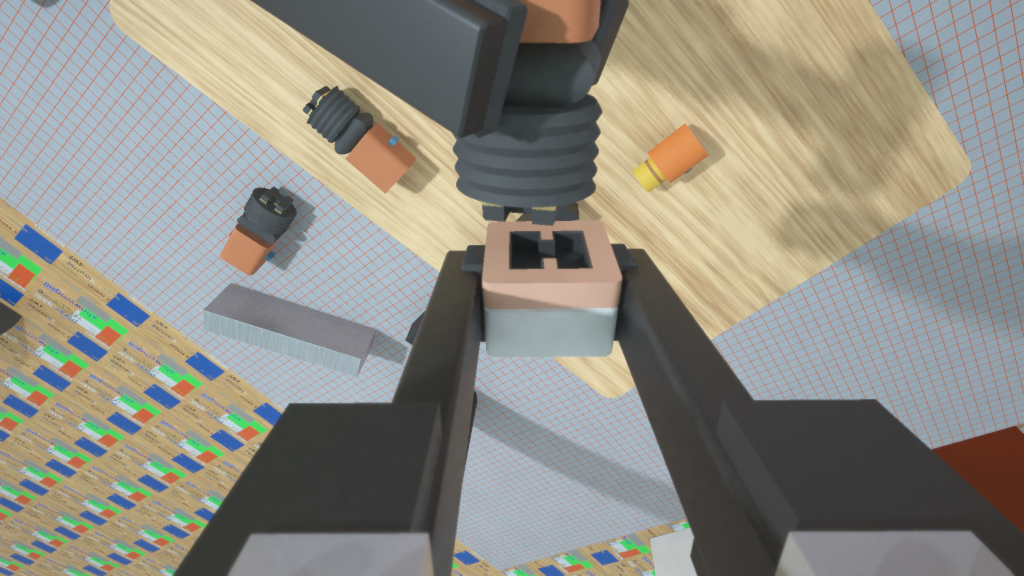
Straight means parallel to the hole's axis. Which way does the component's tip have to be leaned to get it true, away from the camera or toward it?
Toward
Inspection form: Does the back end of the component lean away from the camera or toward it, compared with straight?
The back end leans 2° toward the camera.
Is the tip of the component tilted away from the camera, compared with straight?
Yes
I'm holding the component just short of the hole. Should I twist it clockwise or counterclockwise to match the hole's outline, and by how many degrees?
Counterclockwise, 12 degrees.
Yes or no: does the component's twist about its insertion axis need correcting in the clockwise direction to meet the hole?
No
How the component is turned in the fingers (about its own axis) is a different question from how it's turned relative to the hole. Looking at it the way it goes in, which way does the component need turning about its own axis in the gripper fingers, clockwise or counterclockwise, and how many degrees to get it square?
23° clockwise
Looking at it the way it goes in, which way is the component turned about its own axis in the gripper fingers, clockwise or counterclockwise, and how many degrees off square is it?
23° counterclockwise
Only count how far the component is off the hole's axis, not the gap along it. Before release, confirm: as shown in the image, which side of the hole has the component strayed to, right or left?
Left
